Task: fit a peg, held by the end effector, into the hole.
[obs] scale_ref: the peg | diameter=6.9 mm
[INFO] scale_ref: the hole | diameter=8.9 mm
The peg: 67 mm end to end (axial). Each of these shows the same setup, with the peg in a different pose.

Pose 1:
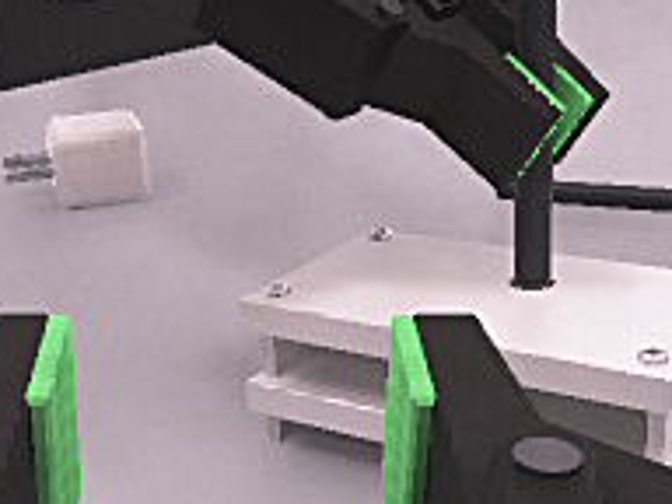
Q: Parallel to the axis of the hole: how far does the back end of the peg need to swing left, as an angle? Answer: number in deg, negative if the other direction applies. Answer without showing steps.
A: 0.0
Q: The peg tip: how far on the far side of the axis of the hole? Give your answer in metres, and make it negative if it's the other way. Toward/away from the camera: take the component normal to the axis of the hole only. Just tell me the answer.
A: 0.0000
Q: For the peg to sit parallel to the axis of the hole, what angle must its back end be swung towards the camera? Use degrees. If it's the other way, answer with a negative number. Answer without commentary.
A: 0.0

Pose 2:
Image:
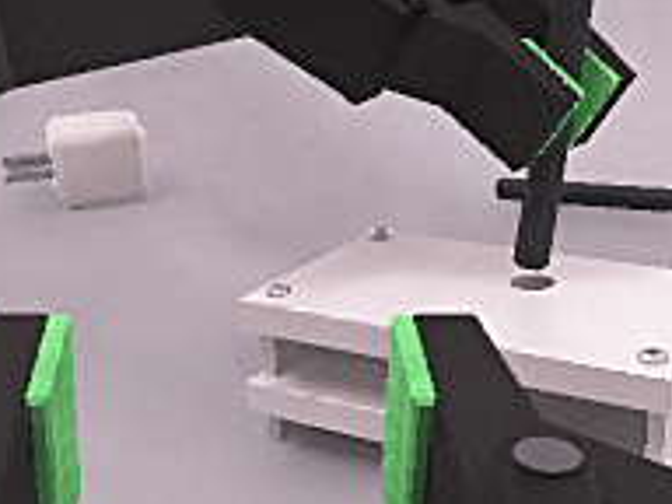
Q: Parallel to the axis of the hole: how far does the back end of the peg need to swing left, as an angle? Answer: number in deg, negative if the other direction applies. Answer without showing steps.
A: 8.3
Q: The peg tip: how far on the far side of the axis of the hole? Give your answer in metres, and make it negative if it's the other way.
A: 0.0003
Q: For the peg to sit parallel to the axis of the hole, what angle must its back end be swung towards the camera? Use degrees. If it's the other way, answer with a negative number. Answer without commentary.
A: 11.1

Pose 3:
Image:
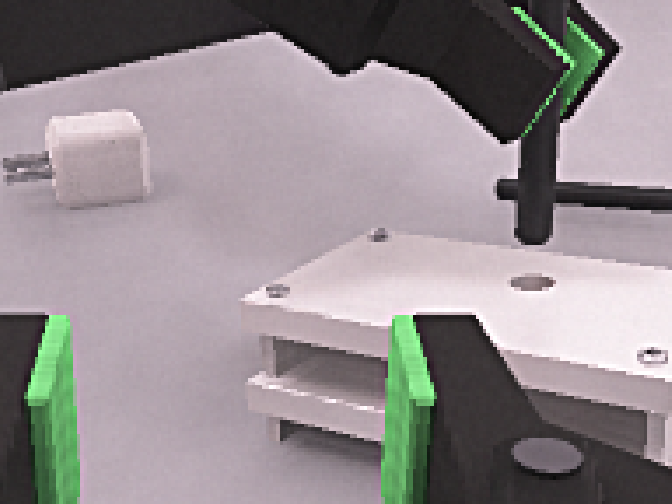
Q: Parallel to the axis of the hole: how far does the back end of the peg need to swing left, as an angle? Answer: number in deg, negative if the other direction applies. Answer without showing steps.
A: 2.7
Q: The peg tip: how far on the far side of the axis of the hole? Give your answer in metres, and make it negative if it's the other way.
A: -0.0001
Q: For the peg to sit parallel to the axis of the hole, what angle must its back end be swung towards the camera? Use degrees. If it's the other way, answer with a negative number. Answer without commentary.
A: 3.5

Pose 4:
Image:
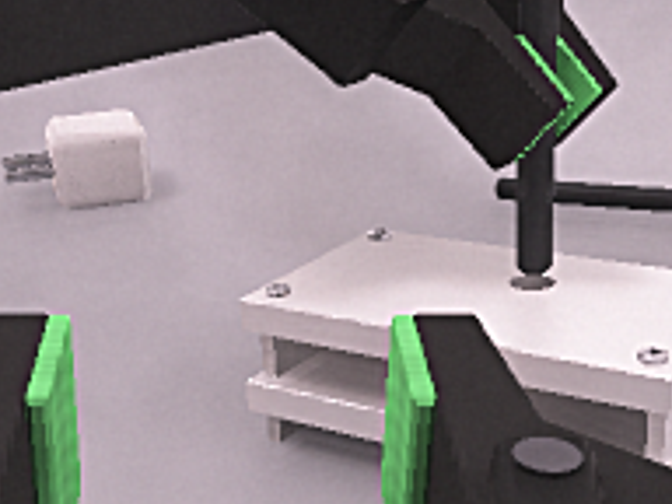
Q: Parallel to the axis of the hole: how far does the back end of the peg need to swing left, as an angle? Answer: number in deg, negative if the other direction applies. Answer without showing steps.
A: 0.2
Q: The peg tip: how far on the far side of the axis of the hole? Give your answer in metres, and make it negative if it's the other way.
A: -0.0002
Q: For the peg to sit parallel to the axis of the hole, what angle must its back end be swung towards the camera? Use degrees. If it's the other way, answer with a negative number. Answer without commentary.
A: 3.3

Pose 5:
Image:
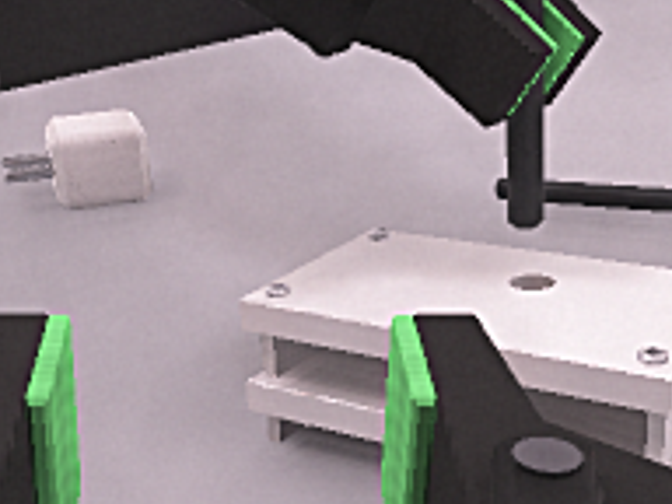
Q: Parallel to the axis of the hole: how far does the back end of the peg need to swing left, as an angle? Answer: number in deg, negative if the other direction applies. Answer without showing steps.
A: -1.2
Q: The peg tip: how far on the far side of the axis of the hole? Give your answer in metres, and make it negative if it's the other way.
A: 0.0022
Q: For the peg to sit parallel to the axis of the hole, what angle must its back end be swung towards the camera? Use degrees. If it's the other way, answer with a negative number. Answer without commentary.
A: 0.6

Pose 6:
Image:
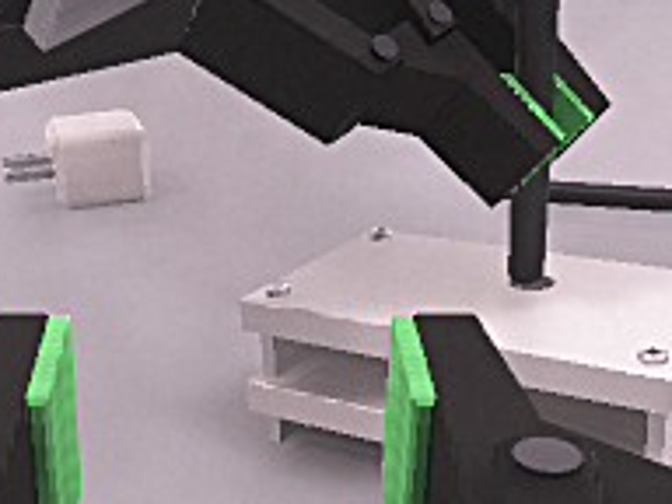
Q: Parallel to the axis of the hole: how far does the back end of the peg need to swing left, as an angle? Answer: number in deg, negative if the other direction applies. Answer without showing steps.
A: 1.6
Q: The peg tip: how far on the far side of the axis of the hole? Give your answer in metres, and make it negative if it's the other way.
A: 0.0004
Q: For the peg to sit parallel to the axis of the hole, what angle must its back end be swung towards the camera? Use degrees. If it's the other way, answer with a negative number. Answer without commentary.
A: -15.2

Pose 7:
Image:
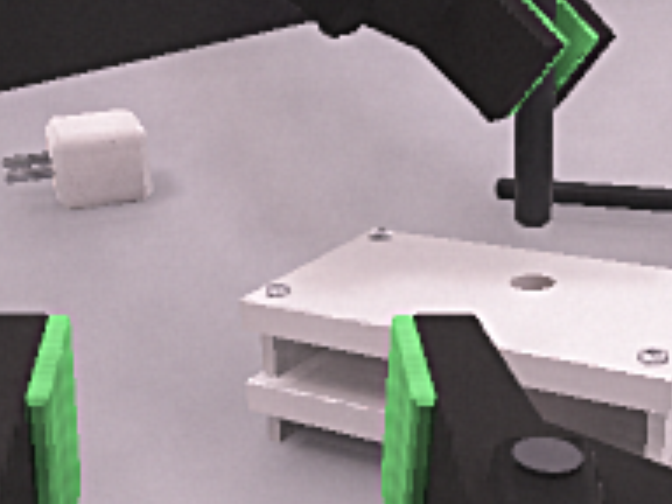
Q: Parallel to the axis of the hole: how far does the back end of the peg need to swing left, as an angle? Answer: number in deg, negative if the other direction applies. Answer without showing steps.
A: -0.1
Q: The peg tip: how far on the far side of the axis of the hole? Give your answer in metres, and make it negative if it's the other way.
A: 0.0000
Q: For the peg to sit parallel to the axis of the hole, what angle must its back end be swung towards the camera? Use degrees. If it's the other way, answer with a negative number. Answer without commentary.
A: -0.2
